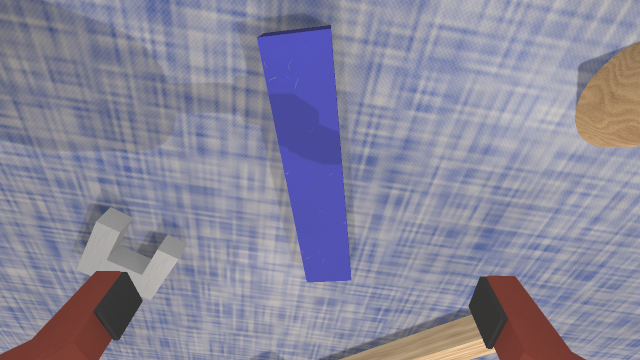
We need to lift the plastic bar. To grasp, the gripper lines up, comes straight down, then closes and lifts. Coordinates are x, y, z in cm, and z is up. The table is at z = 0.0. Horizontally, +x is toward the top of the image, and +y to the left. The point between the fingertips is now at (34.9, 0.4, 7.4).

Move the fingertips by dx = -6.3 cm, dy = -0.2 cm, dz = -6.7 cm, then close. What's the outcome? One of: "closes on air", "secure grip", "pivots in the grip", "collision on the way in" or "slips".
secure grip
